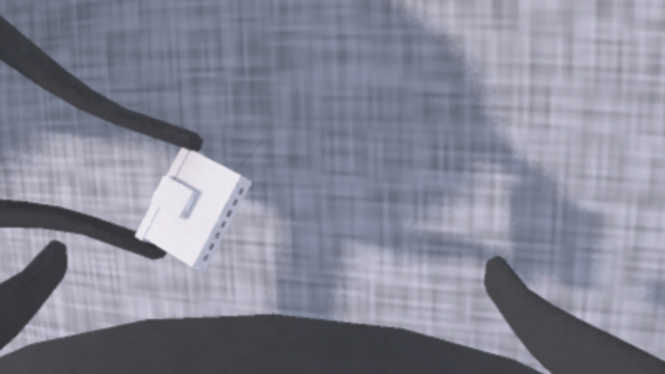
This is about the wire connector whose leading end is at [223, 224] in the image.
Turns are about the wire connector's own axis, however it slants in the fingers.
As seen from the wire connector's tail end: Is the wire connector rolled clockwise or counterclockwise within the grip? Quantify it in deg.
16 degrees counterclockwise
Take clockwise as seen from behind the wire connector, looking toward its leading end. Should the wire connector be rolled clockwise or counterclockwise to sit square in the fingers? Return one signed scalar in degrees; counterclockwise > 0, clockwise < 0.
-16
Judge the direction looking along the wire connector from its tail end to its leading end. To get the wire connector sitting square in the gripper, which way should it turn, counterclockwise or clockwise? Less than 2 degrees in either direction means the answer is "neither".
Clockwise
